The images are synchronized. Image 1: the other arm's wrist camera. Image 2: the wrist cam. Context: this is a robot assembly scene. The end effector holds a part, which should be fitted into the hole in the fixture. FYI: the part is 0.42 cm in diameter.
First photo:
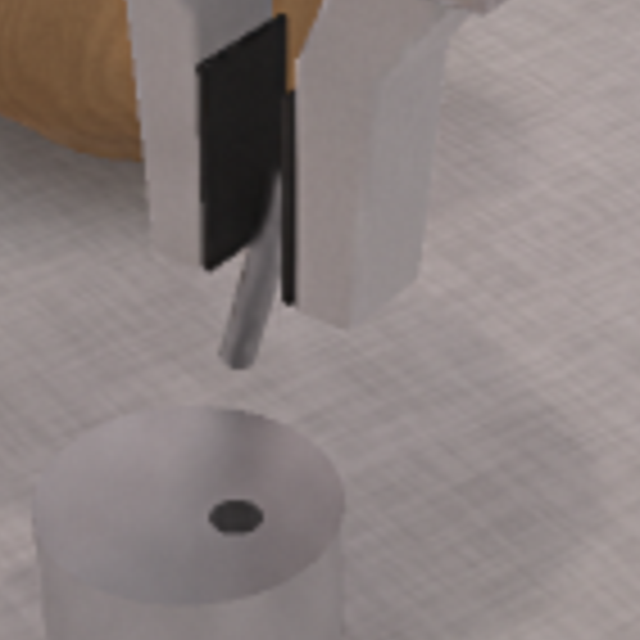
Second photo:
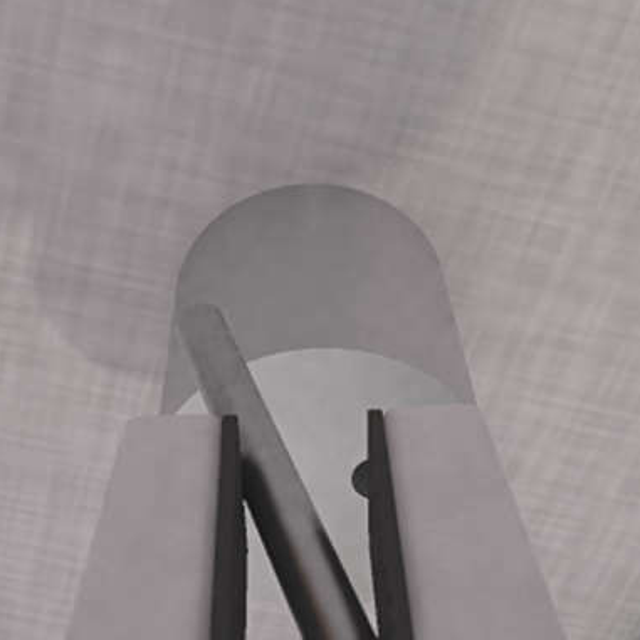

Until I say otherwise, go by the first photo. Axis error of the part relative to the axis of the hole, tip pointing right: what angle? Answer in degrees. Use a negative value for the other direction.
-12

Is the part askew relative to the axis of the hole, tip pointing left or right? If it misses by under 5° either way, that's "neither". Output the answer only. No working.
Left

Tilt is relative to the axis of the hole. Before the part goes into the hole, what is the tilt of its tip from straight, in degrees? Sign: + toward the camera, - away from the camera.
-15°

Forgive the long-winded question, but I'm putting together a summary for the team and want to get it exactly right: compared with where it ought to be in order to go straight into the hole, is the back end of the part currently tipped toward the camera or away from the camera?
Toward

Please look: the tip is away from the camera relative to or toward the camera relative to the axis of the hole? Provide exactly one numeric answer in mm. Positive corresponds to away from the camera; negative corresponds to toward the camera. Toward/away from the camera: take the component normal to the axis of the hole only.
26

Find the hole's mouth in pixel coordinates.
(236, 517)

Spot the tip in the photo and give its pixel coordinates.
(236, 357)

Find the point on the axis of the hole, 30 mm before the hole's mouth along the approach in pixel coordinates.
(230, 267)

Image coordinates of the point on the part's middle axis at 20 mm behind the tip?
(273, 233)

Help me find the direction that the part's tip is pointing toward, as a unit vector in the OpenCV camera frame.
[-0.20, 0.50, 0.84]

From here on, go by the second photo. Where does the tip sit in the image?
(197, 319)

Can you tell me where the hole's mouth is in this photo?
(380, 478)

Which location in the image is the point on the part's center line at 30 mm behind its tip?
(322, 601)

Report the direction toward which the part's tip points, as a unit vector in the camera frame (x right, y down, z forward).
[-0.32, -0.46, 0.83]

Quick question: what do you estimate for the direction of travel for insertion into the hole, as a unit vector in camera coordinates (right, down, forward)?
[0.00, -0.44, 0.90]

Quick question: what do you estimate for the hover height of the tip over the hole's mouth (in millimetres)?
2 mm

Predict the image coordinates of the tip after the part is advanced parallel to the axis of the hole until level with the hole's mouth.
(198, 308)

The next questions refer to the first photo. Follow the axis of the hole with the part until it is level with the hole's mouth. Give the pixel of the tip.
(236, 370)
